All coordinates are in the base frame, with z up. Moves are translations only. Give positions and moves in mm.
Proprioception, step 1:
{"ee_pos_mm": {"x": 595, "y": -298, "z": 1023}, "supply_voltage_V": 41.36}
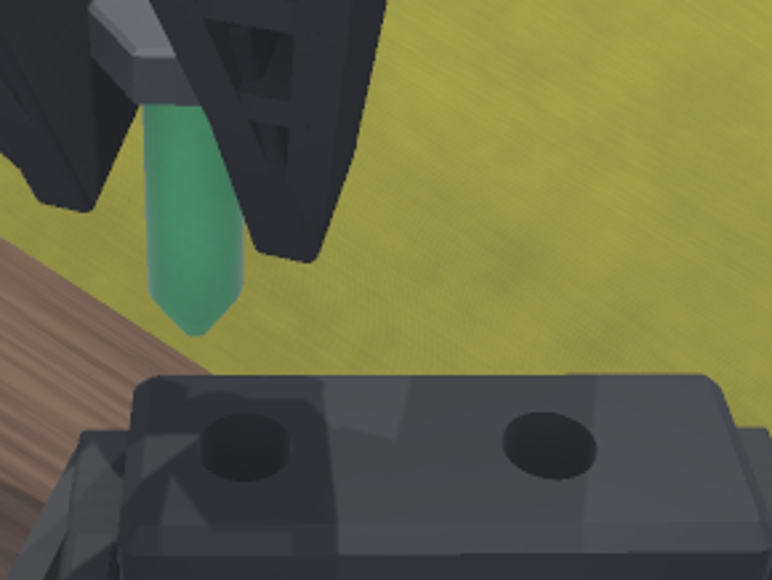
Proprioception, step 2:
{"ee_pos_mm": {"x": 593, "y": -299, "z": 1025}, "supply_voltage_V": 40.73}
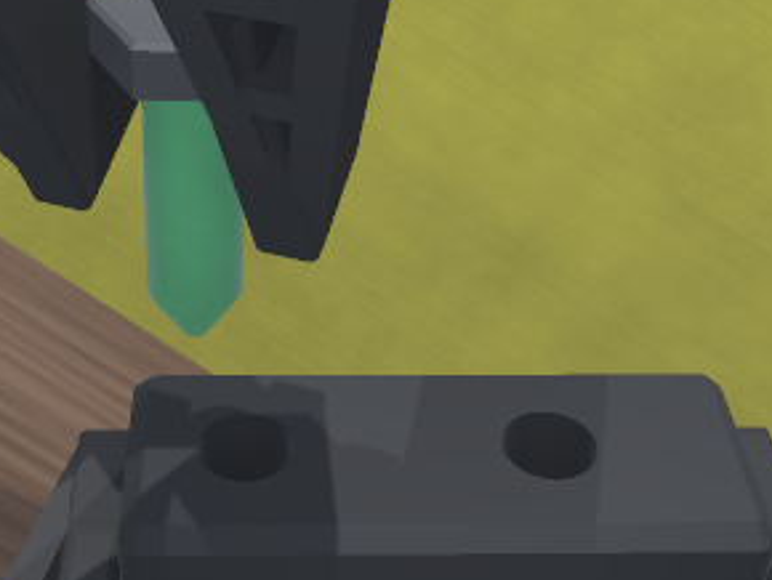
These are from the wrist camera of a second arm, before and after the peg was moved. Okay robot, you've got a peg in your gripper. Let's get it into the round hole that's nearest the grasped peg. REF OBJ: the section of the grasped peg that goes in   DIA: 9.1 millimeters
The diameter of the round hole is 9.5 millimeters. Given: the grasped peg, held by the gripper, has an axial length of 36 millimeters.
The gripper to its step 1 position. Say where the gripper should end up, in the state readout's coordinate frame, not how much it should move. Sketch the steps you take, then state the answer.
Now at {"x": 593, "y": -299, "z": 1025}
Move by {"x": 2, "y": 1, "z": -2}
x: 593 + 2 = 595
y: -299 + 1 = -298
z: 1025 - 2 = 1023
=> {"x": 595, "y": -298, "z": 1023}
